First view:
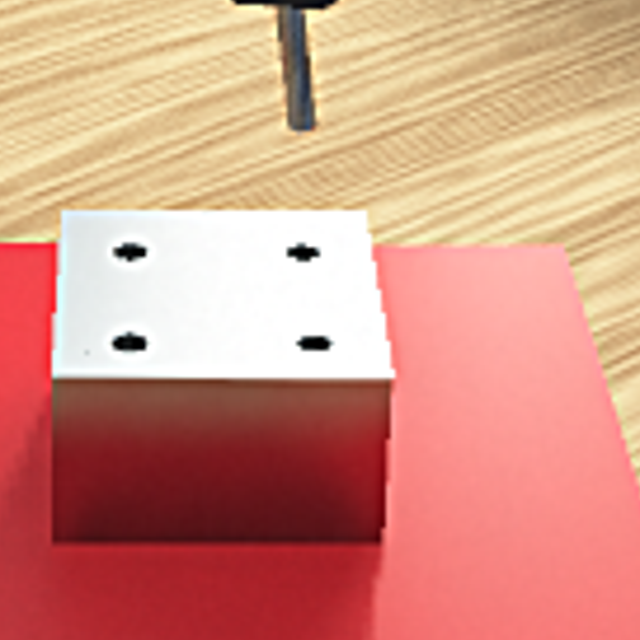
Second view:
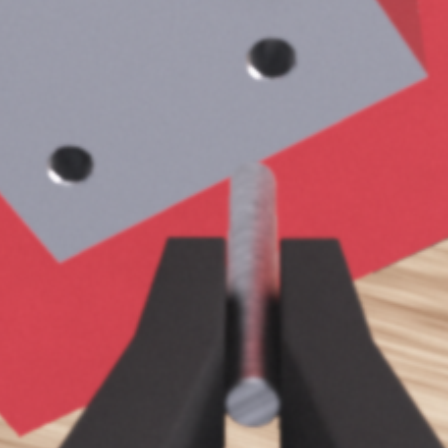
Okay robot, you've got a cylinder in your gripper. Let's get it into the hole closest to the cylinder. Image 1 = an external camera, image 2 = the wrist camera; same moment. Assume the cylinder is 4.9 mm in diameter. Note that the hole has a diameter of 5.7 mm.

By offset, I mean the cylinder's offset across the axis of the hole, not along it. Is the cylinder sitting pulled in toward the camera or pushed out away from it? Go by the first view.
Pulled in toward the camera, 1.7 mm.

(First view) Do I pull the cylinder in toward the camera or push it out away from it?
Push it out away from the camera, 1.7 mm.

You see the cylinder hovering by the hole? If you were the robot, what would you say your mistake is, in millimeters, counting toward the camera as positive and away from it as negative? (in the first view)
+1.7 mm

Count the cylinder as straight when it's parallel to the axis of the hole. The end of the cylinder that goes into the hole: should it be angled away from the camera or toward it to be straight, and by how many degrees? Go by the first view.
Away from the camera, 5°

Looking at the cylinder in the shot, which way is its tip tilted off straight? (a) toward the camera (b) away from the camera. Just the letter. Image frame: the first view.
a

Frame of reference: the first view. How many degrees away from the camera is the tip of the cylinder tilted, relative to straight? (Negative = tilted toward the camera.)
-5°

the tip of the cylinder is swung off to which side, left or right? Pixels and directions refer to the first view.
right

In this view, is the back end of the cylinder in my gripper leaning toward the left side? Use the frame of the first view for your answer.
Yes

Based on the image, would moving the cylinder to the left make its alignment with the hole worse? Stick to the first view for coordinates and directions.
Yes

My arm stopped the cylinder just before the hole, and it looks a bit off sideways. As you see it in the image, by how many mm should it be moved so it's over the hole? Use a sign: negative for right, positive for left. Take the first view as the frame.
-0.9 mm
